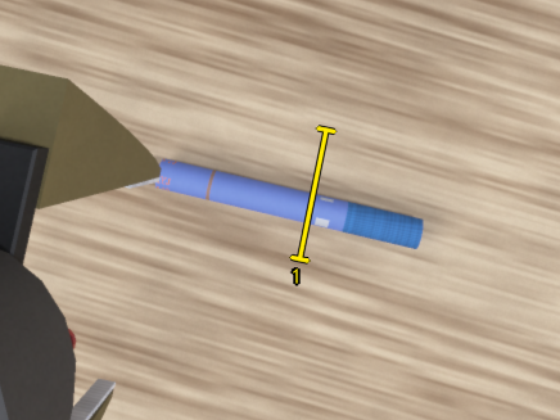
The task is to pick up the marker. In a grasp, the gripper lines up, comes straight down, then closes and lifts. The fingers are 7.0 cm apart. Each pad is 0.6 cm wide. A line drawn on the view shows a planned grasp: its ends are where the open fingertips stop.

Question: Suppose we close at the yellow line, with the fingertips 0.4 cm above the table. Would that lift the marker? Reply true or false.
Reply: true
